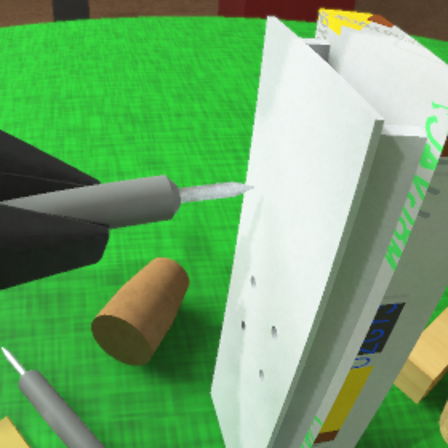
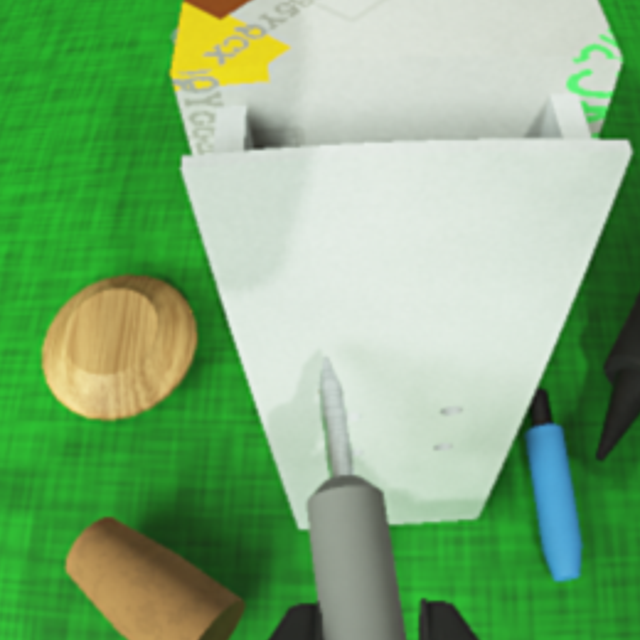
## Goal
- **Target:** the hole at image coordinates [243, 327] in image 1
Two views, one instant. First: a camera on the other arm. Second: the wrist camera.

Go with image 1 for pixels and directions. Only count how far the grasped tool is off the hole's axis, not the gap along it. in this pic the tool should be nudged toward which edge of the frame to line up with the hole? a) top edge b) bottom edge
b
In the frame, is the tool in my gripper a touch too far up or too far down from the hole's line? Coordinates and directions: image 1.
up
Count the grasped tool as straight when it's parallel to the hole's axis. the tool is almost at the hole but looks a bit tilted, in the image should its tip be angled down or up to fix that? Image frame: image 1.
its tip should be angled down.
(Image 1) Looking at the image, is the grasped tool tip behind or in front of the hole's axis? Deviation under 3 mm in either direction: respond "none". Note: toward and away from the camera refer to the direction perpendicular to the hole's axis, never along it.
in front
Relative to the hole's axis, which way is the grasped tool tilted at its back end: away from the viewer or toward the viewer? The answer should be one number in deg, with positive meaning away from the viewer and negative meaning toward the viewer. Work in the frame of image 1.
-3
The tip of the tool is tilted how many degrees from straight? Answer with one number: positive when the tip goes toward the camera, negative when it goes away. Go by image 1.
-3°
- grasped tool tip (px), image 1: (254, 186)
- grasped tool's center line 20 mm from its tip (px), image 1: (157, 198)
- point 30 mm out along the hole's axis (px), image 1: (124, 341)
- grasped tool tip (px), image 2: (325, 356)
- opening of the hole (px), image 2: (353, 452)
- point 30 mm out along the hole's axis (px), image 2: (363, 627)
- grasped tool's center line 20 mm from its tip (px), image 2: (347, 513)
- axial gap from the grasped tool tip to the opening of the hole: 2.7 mm
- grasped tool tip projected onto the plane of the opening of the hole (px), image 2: (325, 337)
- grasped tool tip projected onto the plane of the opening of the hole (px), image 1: (266, 186)
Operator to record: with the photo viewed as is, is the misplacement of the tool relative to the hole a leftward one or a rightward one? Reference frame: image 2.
Leftward
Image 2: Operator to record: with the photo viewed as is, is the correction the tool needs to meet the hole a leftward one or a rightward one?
Rightward
